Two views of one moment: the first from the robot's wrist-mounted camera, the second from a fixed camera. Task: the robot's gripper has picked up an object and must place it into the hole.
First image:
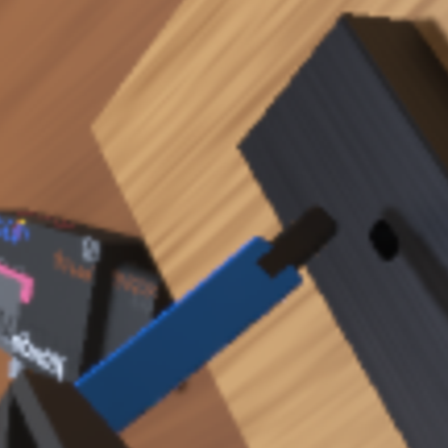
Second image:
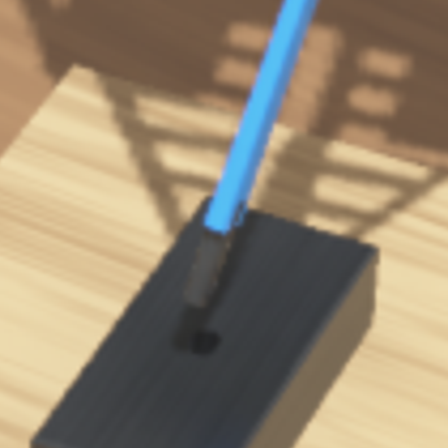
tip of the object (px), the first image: x=322, y=221
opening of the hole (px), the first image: x=384, y=240
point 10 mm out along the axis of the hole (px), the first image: x=310, y=243
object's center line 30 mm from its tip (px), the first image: x=130, y=382
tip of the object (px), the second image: x=195, y=300
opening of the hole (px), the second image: x=203, y=342
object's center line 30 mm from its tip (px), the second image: x=291, y=28
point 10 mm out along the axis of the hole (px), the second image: x=207, y=267
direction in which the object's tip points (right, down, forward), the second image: [-0.31, 0.90, 0.29]
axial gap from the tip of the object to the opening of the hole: 7.2 mm
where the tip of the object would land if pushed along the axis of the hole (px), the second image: x=192, y=354
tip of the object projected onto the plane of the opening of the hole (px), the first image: x=374, y=220
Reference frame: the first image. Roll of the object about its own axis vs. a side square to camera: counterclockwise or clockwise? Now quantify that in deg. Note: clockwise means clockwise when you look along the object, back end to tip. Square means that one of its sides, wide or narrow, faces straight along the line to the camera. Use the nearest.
Hard to tell from this view: probably between 0° and 33° counterclockwise. A closer look or another angle would help.
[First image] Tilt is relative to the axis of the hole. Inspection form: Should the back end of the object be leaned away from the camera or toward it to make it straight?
The back end should be leaned 12° away from the camera.
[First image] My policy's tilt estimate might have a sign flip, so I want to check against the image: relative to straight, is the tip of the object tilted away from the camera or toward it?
The tip is tilted away from the camera.
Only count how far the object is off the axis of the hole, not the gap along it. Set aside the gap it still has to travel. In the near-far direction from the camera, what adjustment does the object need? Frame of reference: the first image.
Move it nearer the camera.
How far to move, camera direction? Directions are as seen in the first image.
1.2 mm toward the camera.
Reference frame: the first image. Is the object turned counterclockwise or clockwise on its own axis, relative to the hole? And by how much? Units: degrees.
Hard to tell from this view: somewhere between 8° clockwise and 25° counterclockwise. A closer look or another angle would help.
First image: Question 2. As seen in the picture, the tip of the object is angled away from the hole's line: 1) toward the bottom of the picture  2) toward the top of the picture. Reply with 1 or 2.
2
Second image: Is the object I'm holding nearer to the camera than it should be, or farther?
It's nearer than it should be.
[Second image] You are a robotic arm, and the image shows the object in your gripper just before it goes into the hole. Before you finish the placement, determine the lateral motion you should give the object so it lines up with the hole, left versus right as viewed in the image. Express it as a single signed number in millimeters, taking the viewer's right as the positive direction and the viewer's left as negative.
+1.1 mm
